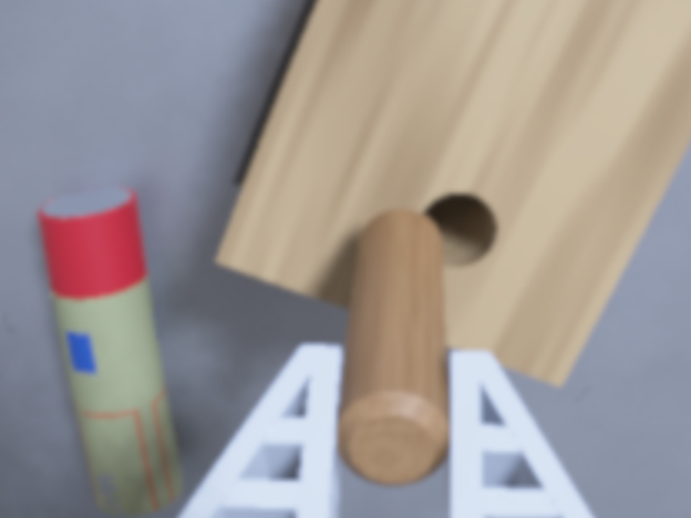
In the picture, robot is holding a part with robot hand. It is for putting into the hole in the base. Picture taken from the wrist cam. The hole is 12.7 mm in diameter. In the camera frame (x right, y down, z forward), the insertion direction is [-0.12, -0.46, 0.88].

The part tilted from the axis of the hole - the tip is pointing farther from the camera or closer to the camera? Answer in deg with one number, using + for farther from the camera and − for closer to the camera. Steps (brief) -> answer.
Tip at (400, 242)
50 mm back along its center line: (393, 432)
If it were straight, that would be at (417, 399)
The difference has a component of 28.8 px farther from the camera
At about 8.15 px/mm, that's 28.8 / 8.15 = 3.5 mm
Its back end leans asin(3.5 / 50) = 4° that way, so its tip points closer to the camera
Final answer: -4
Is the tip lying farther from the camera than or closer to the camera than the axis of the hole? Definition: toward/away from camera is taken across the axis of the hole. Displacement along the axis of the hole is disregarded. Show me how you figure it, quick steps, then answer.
Tip at (400, 242), hole at (457, 230)
Gap along the axis ≈ 7.5 mm
Pushed straight in, it lands at (399, 226)
Its miss has a component of 14.2 px closer to the camera
Scale that way ≈ 5.95 px/mm
Offset = 14.2 / 5.95 = 2.4 mm
Final answer: Closer
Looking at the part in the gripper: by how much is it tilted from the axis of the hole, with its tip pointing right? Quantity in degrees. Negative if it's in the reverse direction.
4
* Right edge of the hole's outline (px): (497, 223)
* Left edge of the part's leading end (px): (371, 247)
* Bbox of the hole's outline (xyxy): [417, 191, 497, 267]
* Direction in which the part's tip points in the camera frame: [-0.06, -0.53, 0.85]
